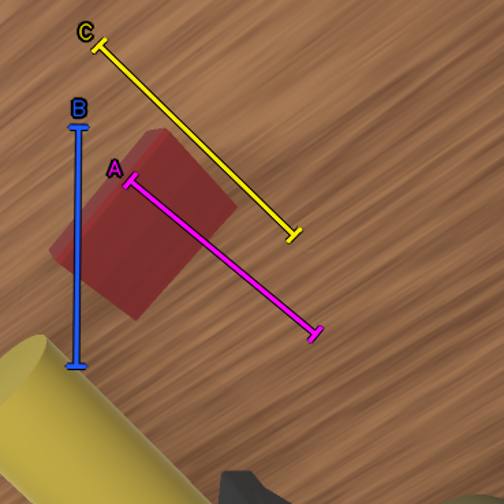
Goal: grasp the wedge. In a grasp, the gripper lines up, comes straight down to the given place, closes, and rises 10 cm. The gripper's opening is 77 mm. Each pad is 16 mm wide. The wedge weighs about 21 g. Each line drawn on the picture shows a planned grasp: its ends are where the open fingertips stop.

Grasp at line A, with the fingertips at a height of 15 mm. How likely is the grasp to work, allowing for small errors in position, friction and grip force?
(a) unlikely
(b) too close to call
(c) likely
a
